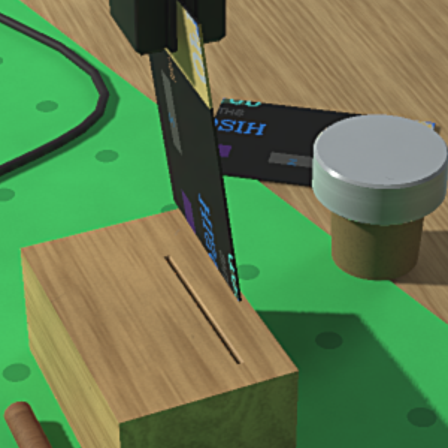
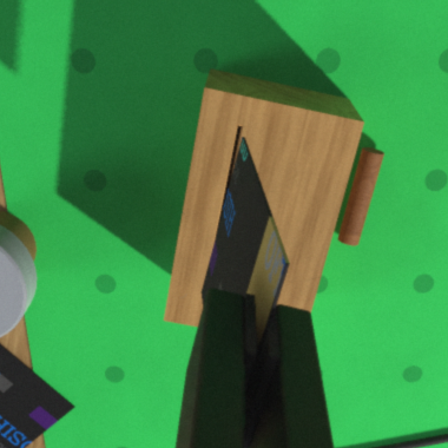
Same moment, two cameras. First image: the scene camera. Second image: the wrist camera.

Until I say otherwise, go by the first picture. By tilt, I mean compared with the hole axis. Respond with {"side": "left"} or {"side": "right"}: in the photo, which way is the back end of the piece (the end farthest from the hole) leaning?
{"side": "left"}

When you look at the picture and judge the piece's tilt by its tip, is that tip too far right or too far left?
The tip is too far right.

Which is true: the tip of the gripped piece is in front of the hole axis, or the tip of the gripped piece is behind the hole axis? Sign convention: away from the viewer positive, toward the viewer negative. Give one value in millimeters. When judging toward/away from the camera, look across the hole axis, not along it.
-2.1

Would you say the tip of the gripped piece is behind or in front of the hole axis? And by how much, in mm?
In front, 2.1 mm

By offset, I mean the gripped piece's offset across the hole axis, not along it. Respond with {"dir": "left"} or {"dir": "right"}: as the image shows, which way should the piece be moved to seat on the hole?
{"dir": "left"}

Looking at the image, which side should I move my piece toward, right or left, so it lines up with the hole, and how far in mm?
Left, 1.5 mm

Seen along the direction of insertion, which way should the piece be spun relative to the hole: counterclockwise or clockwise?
It should be spun counterclockwise.

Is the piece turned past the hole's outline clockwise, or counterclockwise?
clockwise

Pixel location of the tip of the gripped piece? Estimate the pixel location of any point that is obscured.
(206, 249)

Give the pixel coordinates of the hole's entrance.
(201, 307)

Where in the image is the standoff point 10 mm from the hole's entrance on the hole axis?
(201, 280)

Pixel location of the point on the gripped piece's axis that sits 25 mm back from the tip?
(194, 176)

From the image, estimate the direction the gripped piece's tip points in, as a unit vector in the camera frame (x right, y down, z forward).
[0.13, 0.81, 0.58]

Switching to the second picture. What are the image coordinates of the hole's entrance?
(224, 203)

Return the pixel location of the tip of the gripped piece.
(221, 218)

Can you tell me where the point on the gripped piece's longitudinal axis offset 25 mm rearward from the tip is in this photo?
(228, 252)

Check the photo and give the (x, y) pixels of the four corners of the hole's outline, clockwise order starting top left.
(237, 129), (240, 129), (212, 271), (208, 271)

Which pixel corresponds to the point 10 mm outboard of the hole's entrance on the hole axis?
(223, 213)

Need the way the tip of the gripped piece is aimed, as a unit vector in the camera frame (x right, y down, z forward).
[-0.11, -0.51, 0.86]

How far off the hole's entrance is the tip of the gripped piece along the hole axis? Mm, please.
22.7 mm

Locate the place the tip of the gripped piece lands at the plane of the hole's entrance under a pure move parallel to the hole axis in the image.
(223, 196)

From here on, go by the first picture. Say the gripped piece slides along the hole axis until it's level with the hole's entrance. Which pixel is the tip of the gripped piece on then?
(206, 311)

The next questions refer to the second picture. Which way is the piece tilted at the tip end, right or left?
Left
